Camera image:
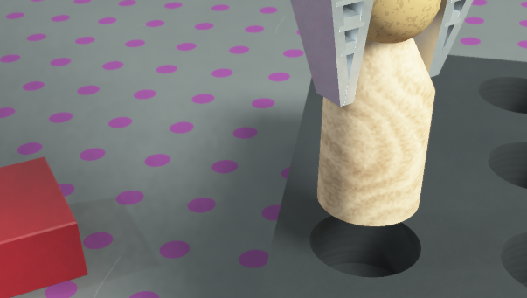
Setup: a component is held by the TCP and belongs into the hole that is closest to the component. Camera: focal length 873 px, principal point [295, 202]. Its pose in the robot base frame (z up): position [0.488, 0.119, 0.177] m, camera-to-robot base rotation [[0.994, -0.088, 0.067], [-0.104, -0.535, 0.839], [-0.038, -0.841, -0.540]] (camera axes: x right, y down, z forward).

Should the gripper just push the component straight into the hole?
Yes. It's lined up and straight, so slide it straight in.

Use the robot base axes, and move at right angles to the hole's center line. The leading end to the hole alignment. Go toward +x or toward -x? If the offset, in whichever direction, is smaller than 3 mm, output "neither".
neither

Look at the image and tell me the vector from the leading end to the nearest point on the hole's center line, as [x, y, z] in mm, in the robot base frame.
[0.8, 0.5, -0.1]

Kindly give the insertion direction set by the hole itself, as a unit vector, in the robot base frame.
[-0.08, 0.02, -1.00]

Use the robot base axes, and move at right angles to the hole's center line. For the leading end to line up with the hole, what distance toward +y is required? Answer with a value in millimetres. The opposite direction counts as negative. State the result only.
0.5
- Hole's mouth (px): [365, 242]
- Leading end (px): [367, 198]
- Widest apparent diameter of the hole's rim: 112 px
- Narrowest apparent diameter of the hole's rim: 65 px
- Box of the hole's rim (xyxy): [309, 211, 420, 277]
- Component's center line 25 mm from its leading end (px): [376, 114]
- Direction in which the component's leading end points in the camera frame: [-0.04, 0.83, 0.56]
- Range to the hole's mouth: 24.1 cm
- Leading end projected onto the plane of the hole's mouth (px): [362, 243]
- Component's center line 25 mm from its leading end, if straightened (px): [377, 114]
